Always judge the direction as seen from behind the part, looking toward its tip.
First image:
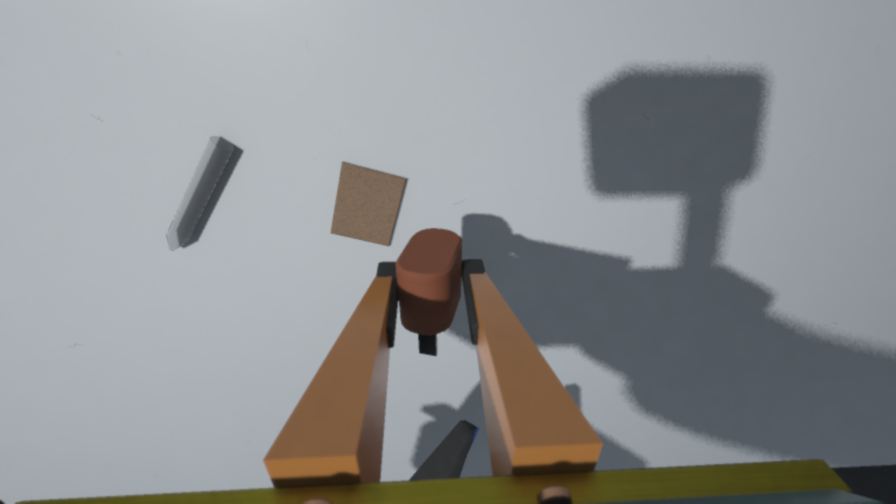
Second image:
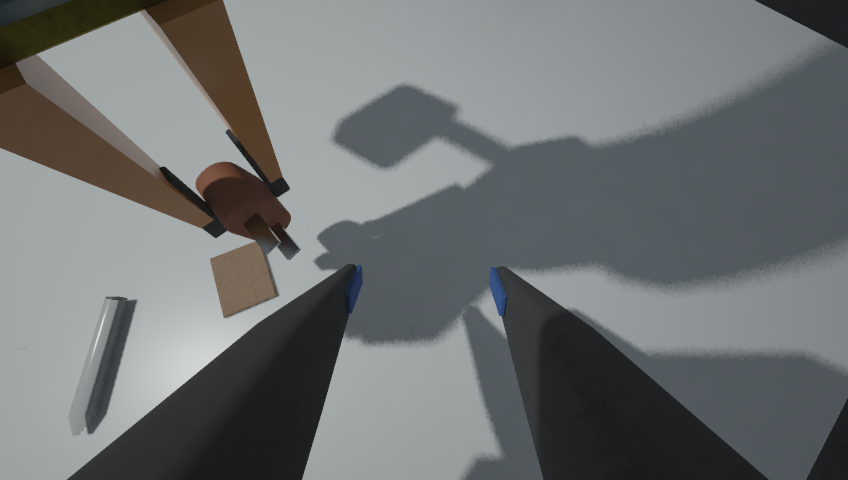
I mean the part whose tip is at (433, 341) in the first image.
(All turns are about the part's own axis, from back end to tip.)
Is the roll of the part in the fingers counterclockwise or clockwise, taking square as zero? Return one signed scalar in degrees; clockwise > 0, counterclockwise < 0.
16
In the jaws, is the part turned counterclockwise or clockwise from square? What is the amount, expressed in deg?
clockwise, 16°
